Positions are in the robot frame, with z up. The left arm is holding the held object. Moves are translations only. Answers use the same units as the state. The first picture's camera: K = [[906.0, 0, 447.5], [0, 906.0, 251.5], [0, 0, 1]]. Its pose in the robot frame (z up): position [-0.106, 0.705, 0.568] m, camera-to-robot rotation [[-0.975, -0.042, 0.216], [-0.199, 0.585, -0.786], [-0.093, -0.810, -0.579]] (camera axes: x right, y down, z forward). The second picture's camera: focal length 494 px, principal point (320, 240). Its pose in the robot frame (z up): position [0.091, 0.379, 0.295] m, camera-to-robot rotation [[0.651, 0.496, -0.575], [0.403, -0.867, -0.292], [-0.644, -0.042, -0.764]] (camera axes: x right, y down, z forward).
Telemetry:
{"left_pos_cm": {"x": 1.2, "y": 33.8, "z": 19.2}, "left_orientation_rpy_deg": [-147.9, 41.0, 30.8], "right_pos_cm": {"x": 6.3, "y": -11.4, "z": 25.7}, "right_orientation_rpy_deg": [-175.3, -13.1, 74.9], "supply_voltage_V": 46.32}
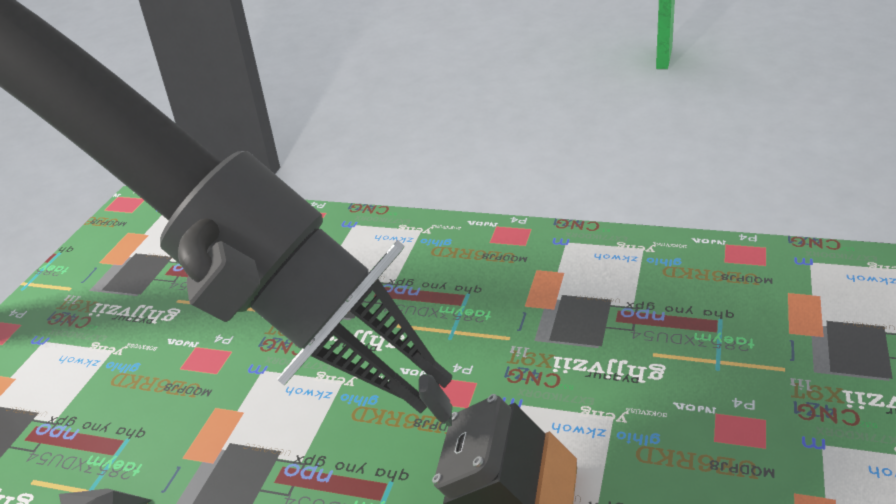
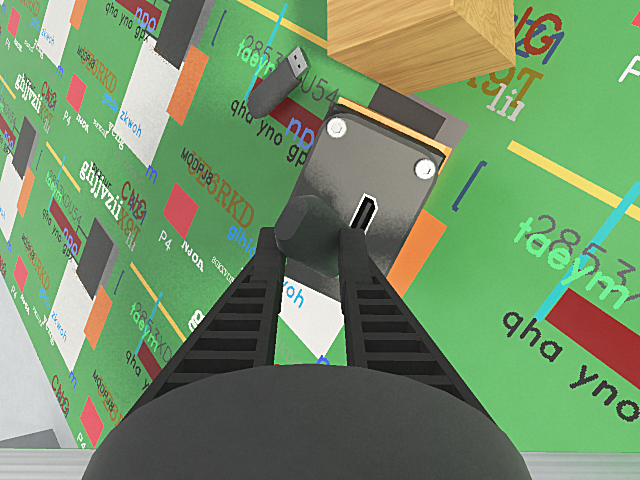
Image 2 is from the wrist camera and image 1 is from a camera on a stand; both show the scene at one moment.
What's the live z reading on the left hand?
19.2 cm
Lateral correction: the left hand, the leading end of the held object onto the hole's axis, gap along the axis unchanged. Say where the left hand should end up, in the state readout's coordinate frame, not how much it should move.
{"x": 1.1, "y": 34.9, "z": 19.2}
